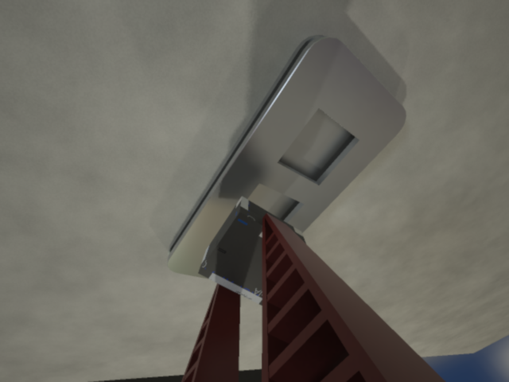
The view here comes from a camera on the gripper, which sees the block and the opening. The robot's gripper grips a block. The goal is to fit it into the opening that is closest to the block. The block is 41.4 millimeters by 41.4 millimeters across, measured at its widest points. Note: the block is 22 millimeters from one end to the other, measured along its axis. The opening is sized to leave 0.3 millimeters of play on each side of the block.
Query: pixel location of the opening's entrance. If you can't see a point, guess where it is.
(265, 215)
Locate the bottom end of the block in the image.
(253, 240)
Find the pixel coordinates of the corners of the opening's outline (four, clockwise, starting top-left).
(259, 183), (304, 204), (271, 240), (226, 226)
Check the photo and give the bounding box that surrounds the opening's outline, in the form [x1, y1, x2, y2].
[226, 183, 304, 240]
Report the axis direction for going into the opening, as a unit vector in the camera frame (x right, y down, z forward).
[-0.21, -0.58, 0.79]
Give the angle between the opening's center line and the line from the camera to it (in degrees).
45°
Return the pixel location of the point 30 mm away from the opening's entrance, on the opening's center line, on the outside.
(277, 246)
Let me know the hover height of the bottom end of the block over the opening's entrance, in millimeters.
29.6 mm
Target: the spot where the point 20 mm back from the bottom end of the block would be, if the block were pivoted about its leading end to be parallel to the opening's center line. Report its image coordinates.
(260, 268)
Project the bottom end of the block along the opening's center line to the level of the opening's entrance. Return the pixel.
(244, 209)
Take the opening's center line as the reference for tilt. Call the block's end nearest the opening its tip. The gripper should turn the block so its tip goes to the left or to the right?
So the tip goes to the left.
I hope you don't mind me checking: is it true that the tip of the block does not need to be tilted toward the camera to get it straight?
No
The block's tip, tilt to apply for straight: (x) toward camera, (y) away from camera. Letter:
x
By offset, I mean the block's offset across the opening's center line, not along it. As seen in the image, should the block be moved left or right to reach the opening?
Right
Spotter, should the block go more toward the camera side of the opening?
No
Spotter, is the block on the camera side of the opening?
Yes
